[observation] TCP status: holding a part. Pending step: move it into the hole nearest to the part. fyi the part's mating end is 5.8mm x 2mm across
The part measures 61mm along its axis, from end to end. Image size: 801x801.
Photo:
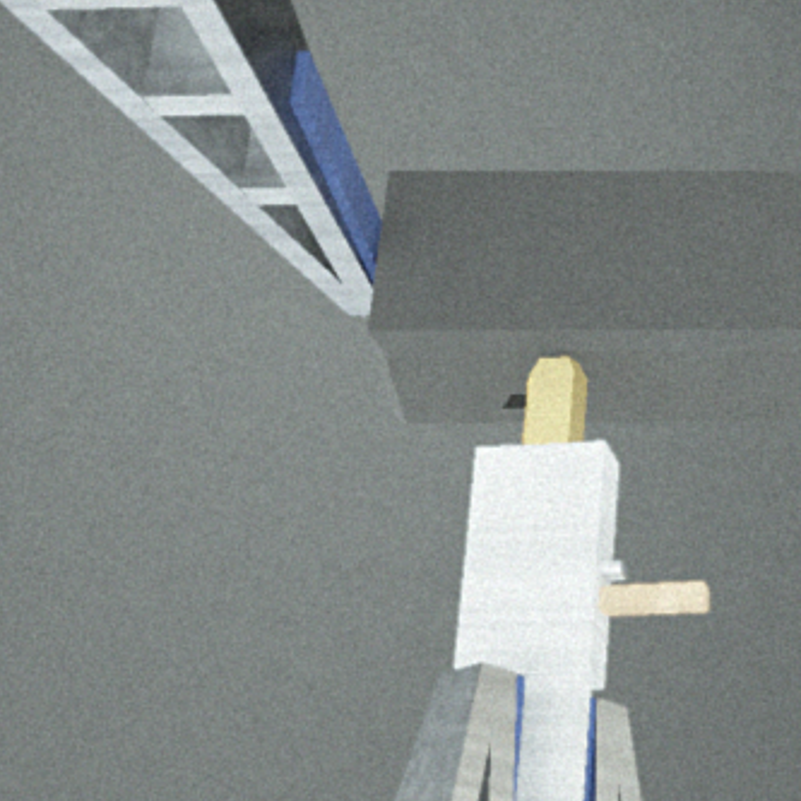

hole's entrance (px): [535, 402]
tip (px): [556, 361]
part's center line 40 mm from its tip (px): [521, 775]
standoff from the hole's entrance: 1 mm
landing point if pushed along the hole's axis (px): [557, 349]
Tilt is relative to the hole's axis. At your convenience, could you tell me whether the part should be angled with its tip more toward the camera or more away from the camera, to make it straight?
Away
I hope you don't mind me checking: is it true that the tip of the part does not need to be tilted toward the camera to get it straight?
Yes
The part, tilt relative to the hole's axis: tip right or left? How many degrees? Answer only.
0 deg
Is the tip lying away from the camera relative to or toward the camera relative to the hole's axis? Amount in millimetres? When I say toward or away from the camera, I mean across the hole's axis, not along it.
toward, 10 mm
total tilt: 7 deg
